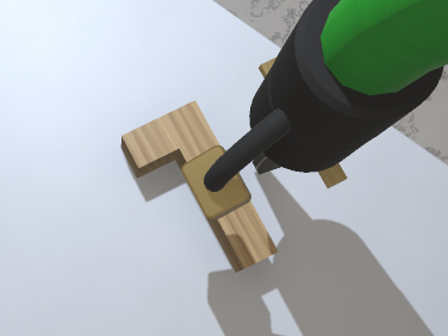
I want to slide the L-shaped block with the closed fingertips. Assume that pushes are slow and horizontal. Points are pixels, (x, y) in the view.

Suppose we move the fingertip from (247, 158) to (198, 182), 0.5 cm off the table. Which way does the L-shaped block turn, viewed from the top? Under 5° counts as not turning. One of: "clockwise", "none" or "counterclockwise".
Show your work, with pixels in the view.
In the view, it goes mostly left.
The center of mass is at (201, 179).
The push's line passes through the center of mass.
Pushing left, through the center of mass, slides it with almost no turn.
Answer: none
